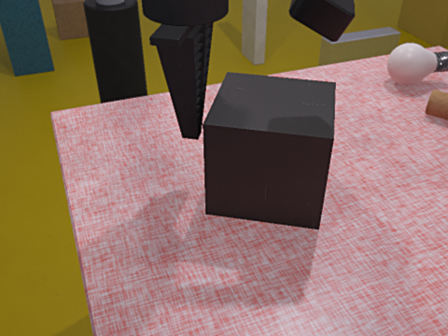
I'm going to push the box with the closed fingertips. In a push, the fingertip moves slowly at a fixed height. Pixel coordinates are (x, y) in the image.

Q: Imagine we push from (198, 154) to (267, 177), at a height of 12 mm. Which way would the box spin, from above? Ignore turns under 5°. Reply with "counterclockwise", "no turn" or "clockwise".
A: no turn
